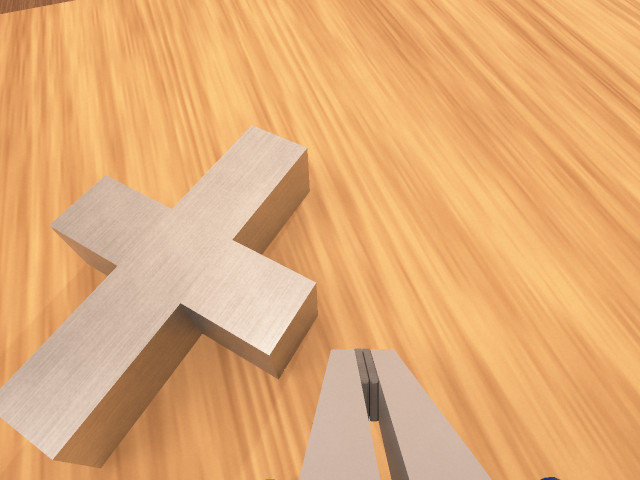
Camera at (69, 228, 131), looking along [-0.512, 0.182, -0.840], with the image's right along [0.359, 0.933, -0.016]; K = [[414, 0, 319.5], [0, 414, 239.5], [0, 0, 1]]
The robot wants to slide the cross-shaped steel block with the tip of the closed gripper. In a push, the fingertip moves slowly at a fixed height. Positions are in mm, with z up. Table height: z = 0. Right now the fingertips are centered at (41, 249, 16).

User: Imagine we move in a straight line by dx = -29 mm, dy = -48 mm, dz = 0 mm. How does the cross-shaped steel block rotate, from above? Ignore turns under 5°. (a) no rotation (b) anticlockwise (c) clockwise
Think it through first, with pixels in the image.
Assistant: The push goes from (361, 365) to (172, 332).
In the image, it goes mostly left.
The center of mass is at (187, 271). Projected to the push's height, it's at (184, 266).
The push's line passes below the center of mass.
Pushing left, below the center of mass, turns it clockwise.
Answer: c

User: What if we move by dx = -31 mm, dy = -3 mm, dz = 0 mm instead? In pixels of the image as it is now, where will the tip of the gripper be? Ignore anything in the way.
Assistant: (313, 276)
